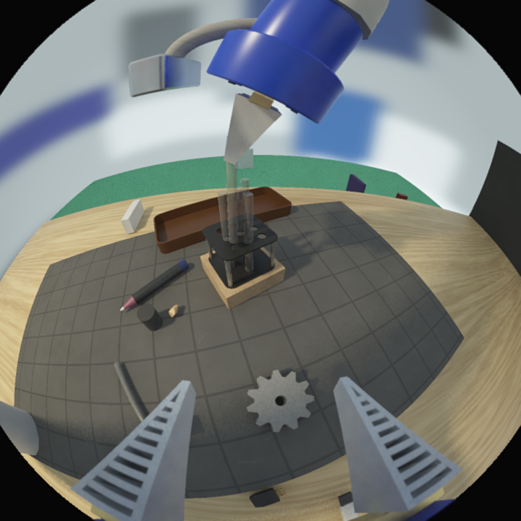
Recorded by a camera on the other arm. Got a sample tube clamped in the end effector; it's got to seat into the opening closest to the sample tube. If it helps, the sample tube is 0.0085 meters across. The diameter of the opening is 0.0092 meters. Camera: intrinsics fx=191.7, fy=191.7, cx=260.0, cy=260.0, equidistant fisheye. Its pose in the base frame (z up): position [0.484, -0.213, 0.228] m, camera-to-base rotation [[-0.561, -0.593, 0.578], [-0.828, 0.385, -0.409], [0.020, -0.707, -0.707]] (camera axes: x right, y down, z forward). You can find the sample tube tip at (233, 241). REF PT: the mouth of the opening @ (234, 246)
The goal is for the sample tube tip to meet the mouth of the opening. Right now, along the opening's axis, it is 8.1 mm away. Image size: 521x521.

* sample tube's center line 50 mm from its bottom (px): (232, 188)
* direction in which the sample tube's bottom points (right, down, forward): [-0.04, 0.79, 0.61]
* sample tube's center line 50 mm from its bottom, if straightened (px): (229, 191)
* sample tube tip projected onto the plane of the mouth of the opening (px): (234, 247)

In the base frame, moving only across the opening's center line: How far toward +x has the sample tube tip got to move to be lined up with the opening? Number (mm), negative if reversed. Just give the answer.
1.3

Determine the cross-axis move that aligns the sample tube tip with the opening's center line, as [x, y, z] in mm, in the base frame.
[1.3, -1.0, 0.0]

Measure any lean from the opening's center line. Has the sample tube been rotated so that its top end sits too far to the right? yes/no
yes

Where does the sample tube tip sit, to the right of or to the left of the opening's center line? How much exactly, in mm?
left, 0.4 mm

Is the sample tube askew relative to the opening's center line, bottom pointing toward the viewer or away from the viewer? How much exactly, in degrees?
toward, 7°

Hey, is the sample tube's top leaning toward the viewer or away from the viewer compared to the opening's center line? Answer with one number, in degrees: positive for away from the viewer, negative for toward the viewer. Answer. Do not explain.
7

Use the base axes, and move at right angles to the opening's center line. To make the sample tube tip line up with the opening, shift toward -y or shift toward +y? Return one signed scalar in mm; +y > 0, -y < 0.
-1.0

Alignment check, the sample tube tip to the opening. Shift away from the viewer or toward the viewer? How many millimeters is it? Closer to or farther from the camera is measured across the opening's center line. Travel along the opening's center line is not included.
away, 1.6 mm
